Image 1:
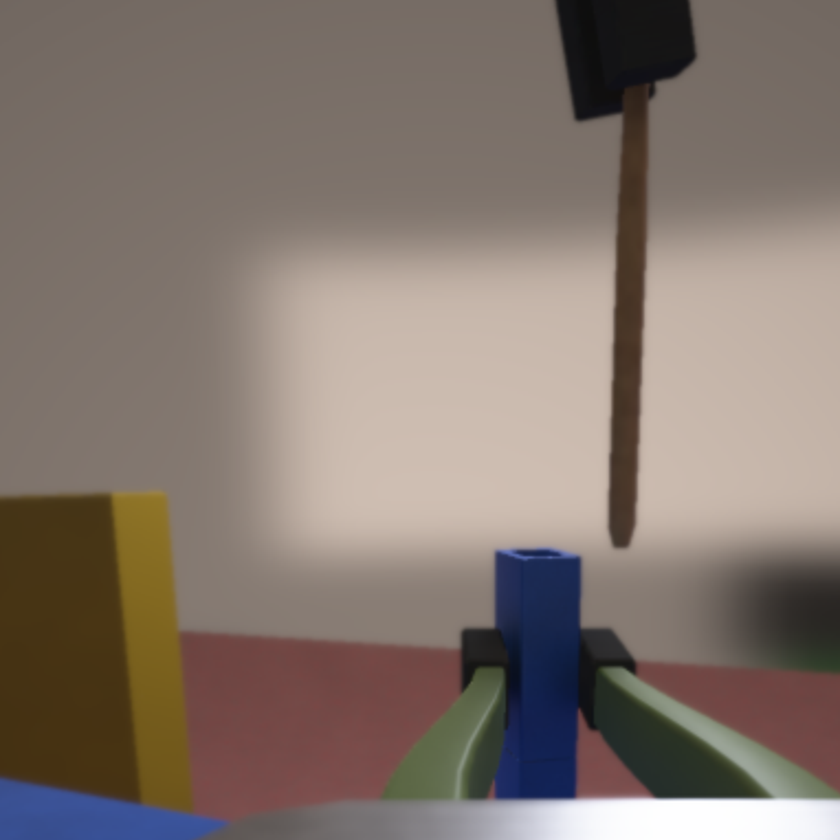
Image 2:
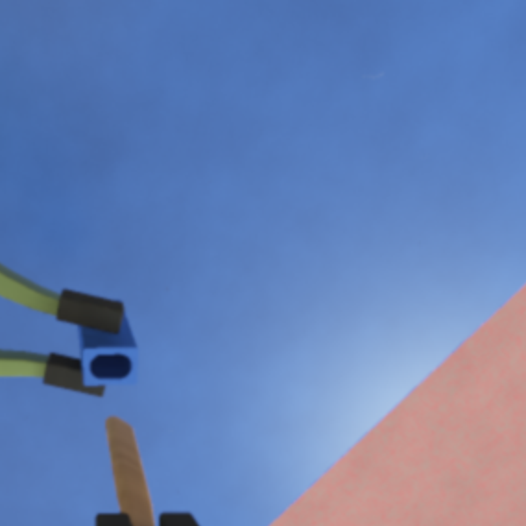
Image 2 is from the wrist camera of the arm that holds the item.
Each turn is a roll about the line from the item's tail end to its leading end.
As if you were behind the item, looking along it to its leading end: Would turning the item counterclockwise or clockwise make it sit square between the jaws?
counterclockwise
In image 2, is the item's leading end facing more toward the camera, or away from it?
away
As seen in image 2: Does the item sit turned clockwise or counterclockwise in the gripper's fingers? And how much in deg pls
clockwise, 31°
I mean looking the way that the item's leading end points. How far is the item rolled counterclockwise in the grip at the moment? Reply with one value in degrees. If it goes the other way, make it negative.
-31
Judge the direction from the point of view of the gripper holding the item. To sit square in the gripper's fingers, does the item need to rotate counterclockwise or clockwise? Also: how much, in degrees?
counterclockwise, 31°
